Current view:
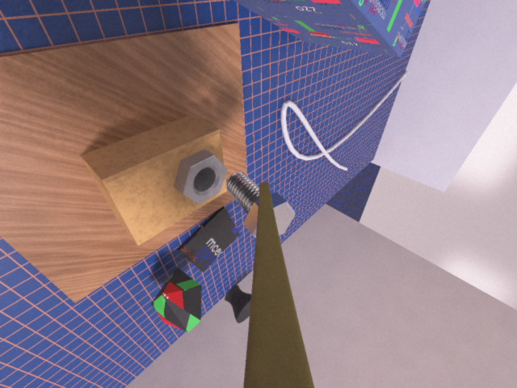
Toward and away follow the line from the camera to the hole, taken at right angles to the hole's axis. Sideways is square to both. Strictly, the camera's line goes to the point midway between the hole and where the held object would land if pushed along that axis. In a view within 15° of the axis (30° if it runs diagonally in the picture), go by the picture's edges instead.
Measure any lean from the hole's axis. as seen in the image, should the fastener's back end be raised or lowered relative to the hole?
it should be raised.
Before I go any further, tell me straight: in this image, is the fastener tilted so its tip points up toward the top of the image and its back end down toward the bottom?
Yes
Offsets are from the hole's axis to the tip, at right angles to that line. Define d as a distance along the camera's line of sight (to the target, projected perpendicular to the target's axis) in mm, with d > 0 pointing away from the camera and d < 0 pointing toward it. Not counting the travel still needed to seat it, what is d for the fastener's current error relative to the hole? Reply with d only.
8.8
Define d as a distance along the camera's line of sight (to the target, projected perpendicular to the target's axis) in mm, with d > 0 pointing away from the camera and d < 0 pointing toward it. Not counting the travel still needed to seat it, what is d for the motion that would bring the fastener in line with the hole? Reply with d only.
-8.8
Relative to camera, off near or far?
Far
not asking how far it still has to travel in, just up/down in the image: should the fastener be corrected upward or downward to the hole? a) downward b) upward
a
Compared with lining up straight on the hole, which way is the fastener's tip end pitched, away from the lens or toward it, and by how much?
Away from the lens, 7°
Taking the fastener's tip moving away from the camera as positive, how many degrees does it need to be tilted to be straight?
-7°
